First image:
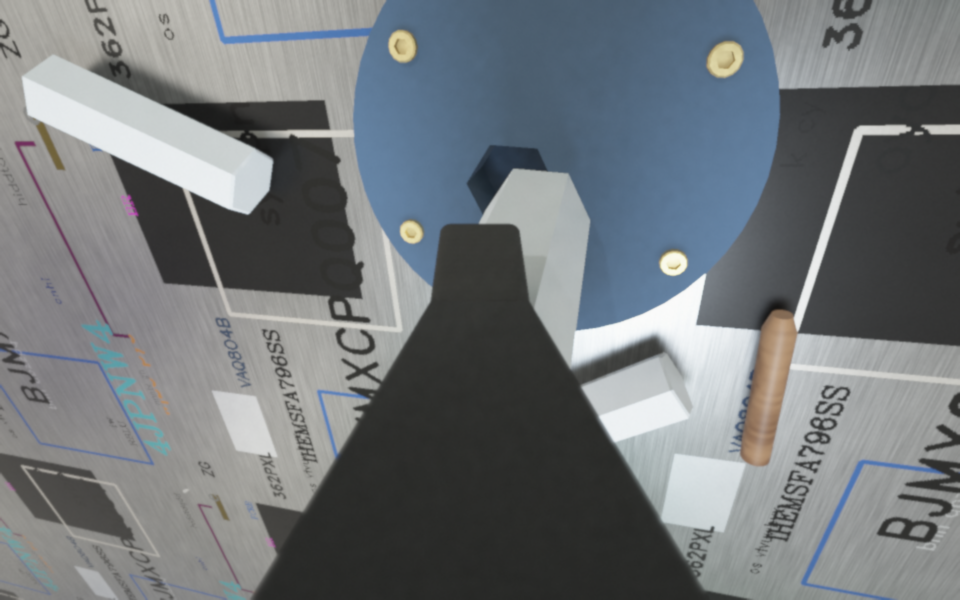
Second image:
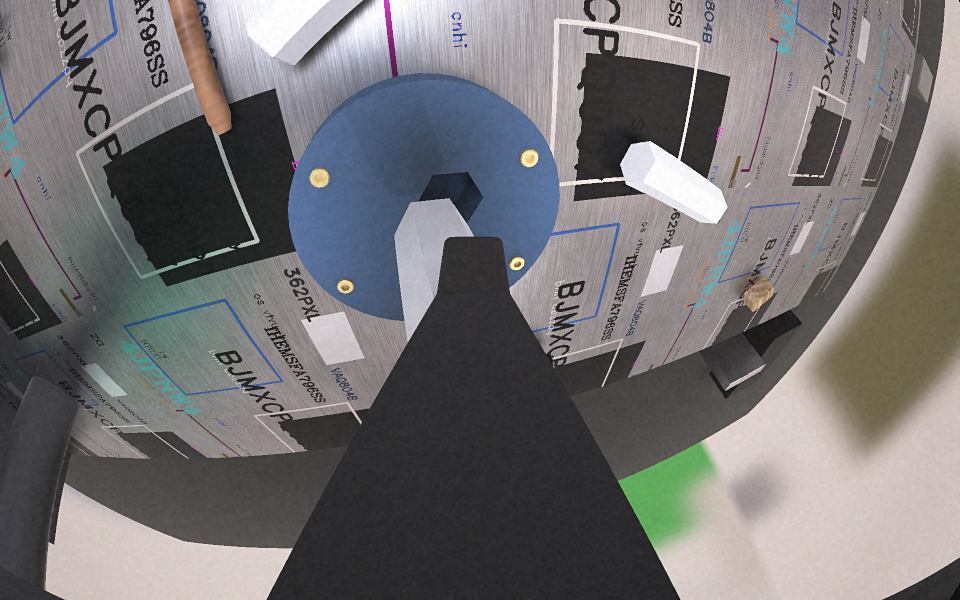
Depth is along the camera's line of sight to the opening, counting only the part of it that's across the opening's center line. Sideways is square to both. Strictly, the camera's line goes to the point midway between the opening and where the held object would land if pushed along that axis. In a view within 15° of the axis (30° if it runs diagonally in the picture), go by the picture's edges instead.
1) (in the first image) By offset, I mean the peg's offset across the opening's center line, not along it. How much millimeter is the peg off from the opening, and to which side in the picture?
7.5 mm to the right
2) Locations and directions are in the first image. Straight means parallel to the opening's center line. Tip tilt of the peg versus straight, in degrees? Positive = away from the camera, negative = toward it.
-6°
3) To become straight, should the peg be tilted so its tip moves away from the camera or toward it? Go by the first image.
It should be tilted so its tip moves away from the camera.
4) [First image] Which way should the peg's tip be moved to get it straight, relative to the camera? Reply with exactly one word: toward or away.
away
